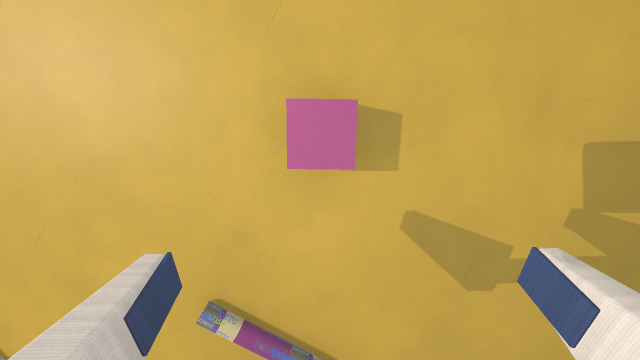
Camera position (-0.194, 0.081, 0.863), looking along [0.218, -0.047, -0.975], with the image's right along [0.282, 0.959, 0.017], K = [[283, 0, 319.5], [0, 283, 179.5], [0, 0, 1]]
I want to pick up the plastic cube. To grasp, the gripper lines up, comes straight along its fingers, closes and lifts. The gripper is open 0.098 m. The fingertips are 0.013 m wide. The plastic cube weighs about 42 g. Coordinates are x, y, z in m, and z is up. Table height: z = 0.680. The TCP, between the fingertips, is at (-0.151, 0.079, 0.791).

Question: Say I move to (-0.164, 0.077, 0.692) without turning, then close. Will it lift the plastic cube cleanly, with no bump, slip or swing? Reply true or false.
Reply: true

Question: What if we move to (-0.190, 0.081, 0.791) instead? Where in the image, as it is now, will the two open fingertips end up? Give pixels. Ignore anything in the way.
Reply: (125, 132) and (513, 128)

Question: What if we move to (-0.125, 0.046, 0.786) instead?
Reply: (119, 359) and (423, 353)
